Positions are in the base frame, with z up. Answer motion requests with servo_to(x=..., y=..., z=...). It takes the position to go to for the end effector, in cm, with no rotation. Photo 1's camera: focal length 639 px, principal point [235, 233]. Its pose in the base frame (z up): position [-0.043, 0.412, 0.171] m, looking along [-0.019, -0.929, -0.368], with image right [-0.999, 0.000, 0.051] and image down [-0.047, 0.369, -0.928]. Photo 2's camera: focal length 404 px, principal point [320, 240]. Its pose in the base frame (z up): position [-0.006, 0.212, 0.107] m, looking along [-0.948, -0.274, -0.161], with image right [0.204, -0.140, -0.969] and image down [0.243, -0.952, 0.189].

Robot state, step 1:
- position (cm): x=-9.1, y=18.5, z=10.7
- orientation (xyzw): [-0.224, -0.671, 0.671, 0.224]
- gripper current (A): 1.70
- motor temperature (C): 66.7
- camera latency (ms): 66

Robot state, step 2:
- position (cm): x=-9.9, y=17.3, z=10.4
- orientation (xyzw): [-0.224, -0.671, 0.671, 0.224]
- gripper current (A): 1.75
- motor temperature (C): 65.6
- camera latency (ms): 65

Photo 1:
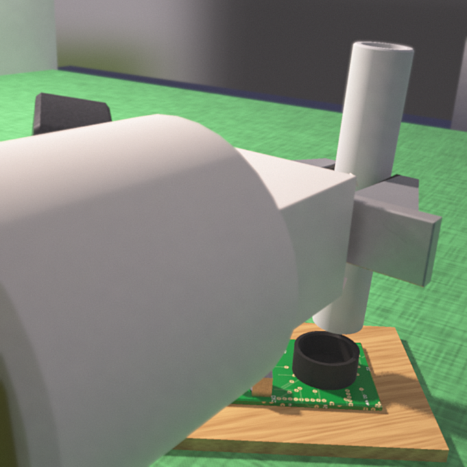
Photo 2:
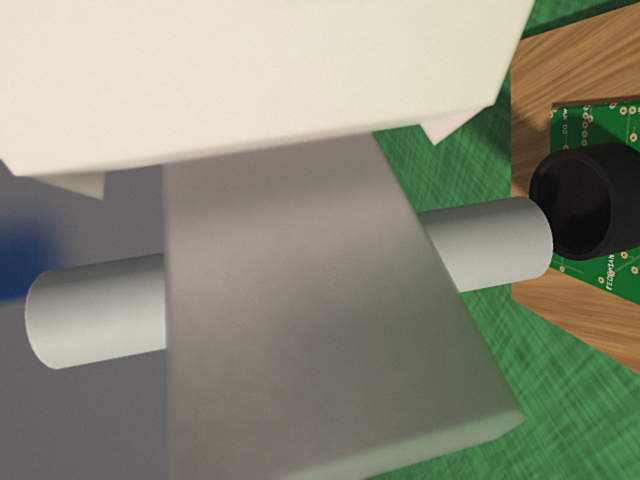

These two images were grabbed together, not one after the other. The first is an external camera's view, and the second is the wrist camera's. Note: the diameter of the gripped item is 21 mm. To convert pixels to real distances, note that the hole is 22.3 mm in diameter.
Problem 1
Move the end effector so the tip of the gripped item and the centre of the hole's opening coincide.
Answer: servo_to(x=-9.4, y=18.0, z=9.6)
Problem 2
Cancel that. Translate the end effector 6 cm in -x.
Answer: servo_to(x=-15.9, y=17.3, z=10.4)
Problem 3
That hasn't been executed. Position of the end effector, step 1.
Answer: x=-9.1, y=18.5, z=10.7
